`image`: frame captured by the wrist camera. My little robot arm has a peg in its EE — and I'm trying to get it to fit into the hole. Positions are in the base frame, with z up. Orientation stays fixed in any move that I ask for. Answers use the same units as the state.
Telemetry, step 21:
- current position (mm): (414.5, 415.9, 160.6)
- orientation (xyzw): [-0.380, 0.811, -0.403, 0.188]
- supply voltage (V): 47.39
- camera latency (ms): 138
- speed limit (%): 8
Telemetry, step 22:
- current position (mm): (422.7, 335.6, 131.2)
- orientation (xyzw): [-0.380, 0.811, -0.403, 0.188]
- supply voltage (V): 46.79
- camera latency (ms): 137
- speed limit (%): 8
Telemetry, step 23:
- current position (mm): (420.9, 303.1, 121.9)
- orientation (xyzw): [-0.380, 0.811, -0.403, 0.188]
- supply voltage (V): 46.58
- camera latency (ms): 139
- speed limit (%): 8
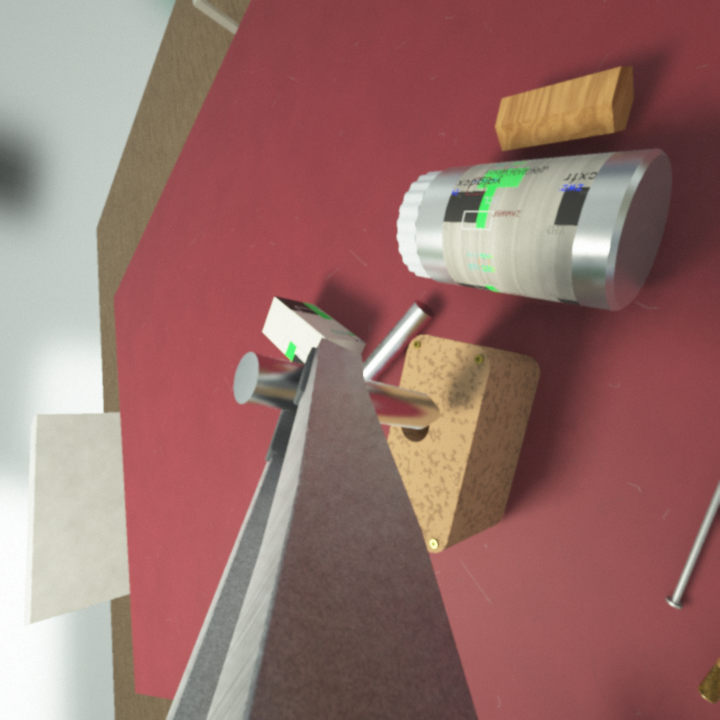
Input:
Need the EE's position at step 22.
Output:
(422.7, 335.6, 131.2)
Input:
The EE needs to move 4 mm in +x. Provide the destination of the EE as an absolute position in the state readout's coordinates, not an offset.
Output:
(424.9, 303.1, 121.9)
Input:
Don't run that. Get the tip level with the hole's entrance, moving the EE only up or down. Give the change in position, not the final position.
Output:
(0.0, 0.0, -8.7)
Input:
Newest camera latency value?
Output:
139 ms
